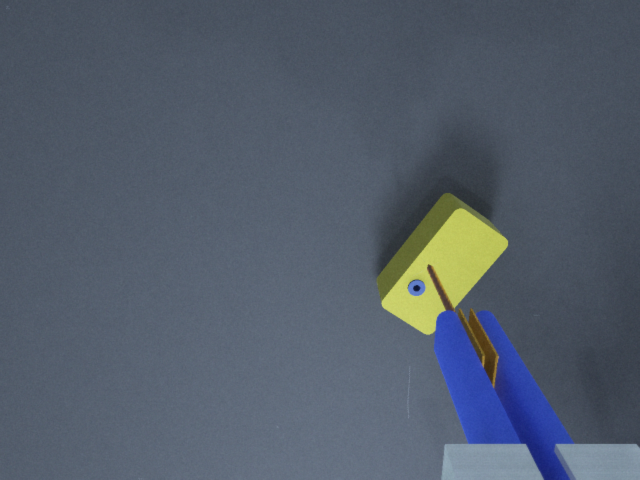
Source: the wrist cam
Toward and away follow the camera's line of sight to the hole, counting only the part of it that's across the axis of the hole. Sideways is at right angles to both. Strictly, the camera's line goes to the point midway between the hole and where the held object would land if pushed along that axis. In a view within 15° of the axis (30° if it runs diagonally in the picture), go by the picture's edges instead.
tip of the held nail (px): [428, 264]
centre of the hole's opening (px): [416, 288]
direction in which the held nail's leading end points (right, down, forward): [0.00, -0.35, 0.94]
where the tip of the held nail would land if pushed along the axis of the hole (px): [417, 242]
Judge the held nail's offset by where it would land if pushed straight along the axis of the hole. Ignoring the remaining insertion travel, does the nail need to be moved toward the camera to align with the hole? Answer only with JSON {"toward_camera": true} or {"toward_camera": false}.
{"toward_camera": false}
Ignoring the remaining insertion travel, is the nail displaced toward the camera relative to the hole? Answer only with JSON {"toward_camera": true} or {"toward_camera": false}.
{"toward_camera": true}
